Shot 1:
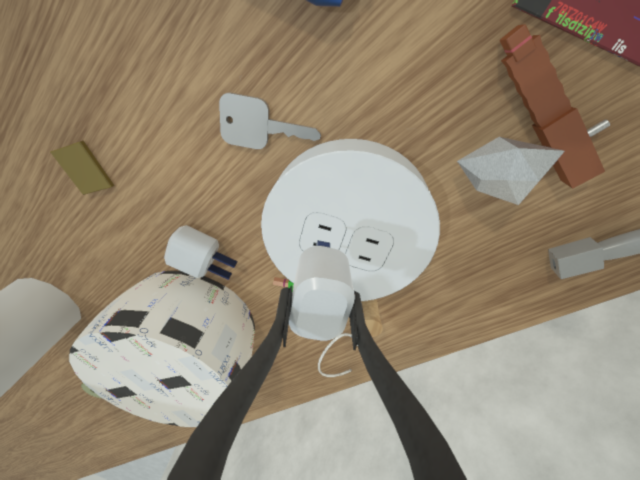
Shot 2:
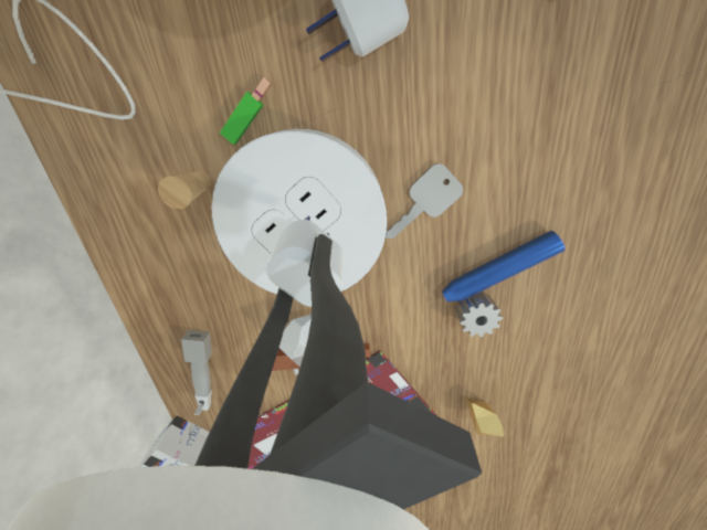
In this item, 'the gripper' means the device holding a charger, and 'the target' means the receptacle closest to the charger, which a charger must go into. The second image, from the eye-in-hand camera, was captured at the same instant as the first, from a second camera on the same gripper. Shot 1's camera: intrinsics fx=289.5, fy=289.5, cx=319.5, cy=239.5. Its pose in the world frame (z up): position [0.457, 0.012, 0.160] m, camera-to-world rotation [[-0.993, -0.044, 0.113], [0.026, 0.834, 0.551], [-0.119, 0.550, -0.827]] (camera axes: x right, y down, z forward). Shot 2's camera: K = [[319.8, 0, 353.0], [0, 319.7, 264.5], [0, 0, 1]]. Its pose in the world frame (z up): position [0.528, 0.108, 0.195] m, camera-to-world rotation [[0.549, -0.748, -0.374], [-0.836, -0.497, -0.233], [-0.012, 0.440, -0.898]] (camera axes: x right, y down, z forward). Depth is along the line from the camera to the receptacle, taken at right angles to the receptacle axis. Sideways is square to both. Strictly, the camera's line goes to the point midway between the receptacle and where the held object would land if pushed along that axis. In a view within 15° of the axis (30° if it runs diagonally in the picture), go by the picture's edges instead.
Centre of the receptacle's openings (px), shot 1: (322, 236)
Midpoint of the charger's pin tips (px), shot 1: (320, 253)
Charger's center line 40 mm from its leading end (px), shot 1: (320, 308)
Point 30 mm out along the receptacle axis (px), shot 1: (315, 270)
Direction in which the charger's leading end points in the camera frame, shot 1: [0.00, -0.47, 0.88]
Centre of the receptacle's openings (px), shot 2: (313, 205)
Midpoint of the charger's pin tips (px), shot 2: (315, 228)
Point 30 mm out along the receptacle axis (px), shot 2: (305, 223)
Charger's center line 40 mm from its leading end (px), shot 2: (304, 276)
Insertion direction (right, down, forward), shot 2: [0.01, -0.44, 0.90]
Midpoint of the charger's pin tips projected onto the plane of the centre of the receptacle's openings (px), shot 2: (320, 214)
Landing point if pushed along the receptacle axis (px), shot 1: (325, 228)
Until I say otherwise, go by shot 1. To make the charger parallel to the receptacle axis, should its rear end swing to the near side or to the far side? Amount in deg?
Far side, 7 deg
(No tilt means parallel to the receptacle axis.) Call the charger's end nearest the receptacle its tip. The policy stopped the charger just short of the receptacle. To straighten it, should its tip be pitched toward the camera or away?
Its tip should be pitched toward the camera.
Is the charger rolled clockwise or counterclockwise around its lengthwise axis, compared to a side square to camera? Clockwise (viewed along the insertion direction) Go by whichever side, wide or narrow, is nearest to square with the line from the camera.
Clockwise
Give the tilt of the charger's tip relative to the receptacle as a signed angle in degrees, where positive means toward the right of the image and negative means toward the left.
-6°
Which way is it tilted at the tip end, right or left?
left
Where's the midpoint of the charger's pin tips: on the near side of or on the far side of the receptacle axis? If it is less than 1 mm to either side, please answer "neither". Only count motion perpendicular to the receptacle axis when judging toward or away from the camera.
Near side
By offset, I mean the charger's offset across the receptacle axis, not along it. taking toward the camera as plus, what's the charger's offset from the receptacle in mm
+5.9 mm
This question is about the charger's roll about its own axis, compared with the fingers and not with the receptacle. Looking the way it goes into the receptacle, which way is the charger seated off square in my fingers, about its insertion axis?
Clockwise
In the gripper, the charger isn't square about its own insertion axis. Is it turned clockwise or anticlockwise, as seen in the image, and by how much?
clockwise, 8°
